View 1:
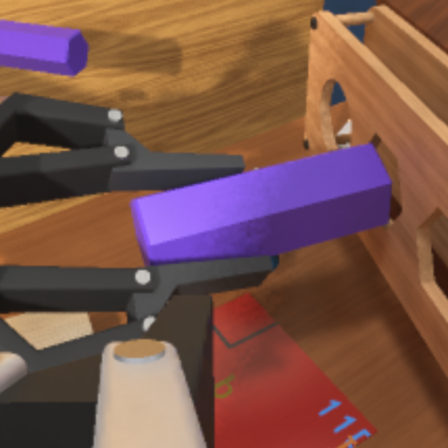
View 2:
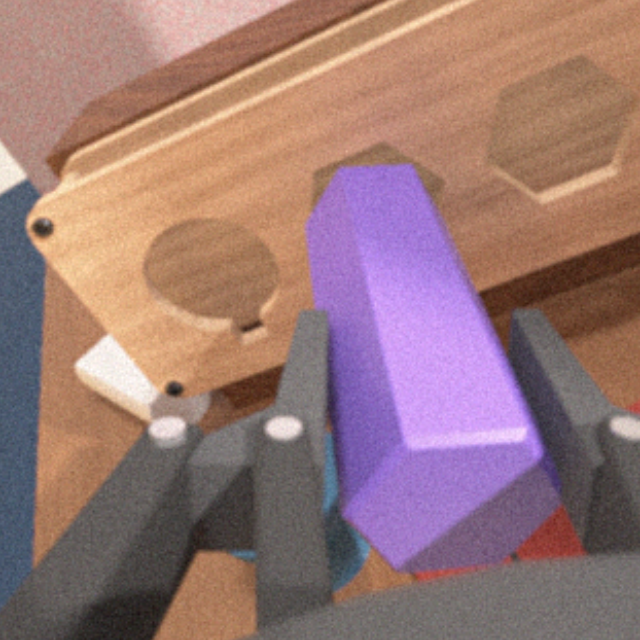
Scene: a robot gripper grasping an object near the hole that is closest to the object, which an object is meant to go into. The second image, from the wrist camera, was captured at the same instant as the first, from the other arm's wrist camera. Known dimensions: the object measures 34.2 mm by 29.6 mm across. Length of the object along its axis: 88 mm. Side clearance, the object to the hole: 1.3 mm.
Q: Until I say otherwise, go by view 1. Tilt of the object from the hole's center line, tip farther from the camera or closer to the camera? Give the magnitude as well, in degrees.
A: Farther, 3.2°
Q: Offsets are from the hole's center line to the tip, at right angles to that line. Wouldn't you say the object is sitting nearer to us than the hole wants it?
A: No
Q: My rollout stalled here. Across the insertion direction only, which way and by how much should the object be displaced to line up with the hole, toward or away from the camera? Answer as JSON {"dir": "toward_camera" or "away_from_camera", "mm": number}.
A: {"dir": "toward_camera", "mm": 1.1}
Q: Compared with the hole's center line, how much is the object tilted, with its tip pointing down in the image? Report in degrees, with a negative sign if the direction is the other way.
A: -4.8
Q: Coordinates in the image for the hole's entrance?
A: (380, 182)
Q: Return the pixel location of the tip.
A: (371, 183)
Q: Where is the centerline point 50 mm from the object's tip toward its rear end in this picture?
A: (246, 215)
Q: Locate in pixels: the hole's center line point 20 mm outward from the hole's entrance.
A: (330, 190)
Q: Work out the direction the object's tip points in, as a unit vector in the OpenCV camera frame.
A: [0.94, -0.24, 0.25]
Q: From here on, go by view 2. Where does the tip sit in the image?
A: (373, 218)
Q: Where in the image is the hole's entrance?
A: (375, 209)
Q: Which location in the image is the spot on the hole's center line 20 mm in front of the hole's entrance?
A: (379, 252)
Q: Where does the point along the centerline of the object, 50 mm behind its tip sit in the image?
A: (410, 346)
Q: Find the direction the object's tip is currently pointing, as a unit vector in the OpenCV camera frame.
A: [-0.10, -0.53, 0.84]
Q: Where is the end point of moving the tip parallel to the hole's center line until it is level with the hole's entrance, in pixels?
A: (373, 212)
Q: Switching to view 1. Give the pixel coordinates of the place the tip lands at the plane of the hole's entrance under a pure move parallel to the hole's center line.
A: (379, 182)
